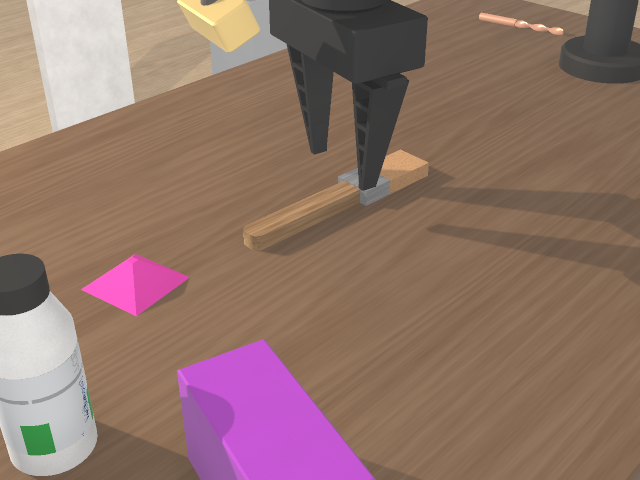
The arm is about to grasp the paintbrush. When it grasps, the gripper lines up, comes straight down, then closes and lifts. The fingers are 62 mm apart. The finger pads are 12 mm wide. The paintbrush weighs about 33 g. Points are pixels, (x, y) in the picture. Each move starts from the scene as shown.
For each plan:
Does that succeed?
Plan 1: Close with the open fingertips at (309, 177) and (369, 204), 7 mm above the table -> Yes
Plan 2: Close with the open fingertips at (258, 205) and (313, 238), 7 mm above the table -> Yes
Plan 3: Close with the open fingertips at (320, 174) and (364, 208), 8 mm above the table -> Yes
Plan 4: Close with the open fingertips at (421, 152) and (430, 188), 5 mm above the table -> No
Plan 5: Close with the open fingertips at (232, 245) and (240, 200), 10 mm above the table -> No
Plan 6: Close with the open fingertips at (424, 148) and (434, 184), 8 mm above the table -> No
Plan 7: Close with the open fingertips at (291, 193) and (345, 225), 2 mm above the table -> Yes
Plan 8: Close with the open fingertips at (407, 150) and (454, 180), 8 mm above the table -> No
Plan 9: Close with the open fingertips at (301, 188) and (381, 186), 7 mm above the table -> No
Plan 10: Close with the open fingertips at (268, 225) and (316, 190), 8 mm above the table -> No
